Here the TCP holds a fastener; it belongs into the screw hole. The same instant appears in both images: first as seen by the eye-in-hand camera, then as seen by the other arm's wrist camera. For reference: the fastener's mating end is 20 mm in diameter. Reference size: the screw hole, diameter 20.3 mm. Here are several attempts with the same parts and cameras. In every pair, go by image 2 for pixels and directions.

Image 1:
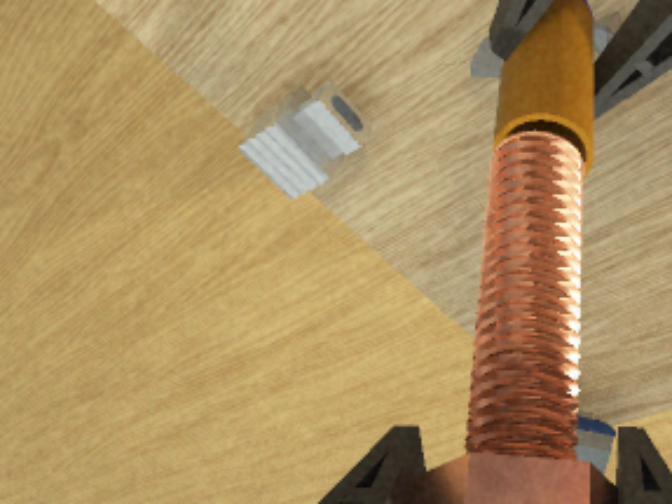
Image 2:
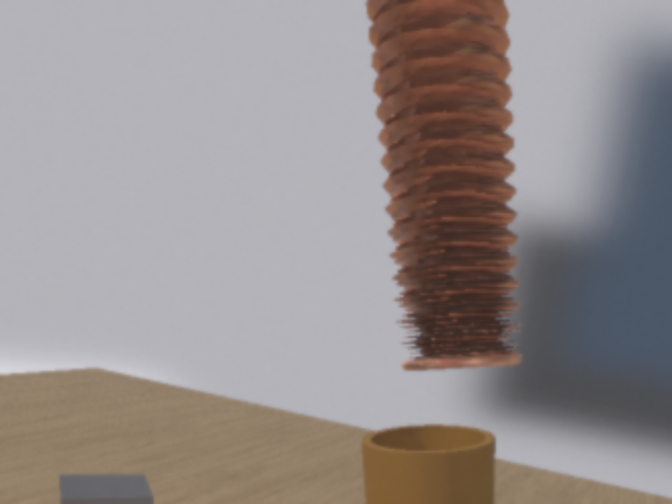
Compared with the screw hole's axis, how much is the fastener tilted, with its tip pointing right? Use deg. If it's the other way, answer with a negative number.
3

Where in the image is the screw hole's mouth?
(428,437)

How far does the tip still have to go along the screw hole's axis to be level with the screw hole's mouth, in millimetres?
13 mm

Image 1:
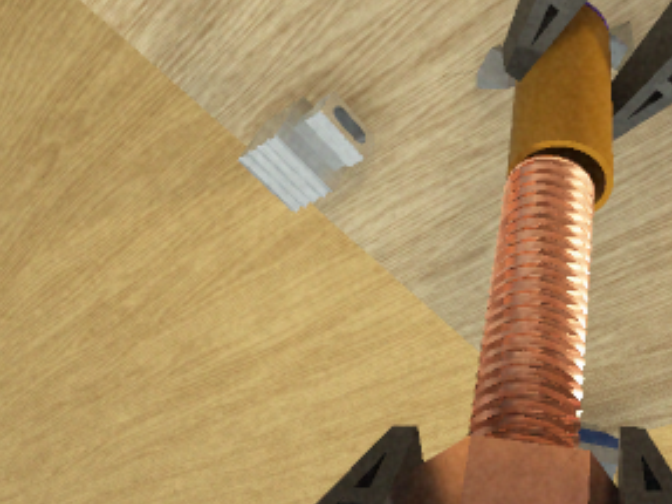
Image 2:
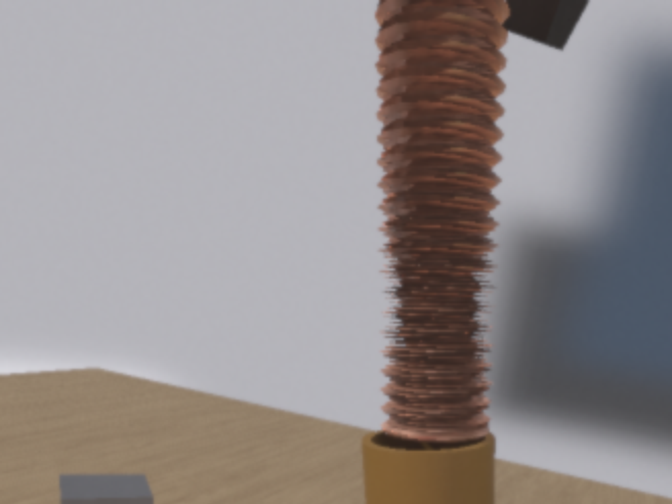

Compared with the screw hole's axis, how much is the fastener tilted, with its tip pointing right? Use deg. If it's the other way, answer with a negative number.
-2

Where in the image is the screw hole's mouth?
(428,437)

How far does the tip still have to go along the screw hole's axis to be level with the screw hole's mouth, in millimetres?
1 mm

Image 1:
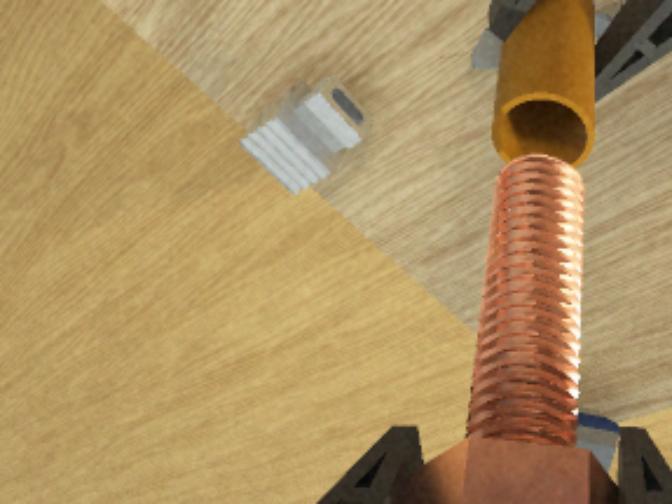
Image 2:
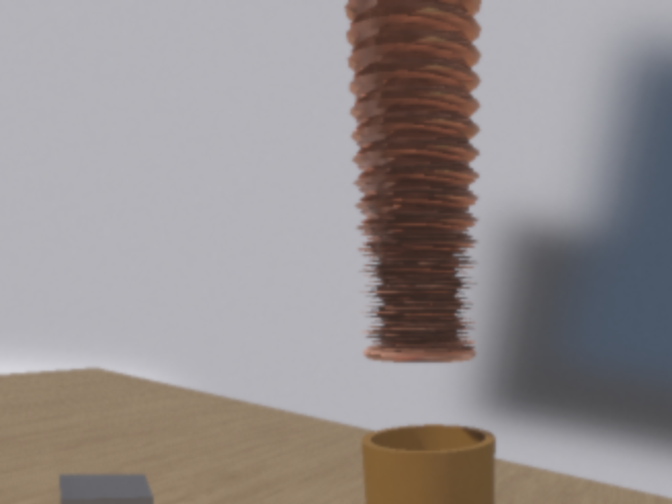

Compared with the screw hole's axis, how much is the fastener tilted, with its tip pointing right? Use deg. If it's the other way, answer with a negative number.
-1

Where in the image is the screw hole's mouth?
(428,437)

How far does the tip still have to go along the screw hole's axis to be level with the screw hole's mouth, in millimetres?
14 mm
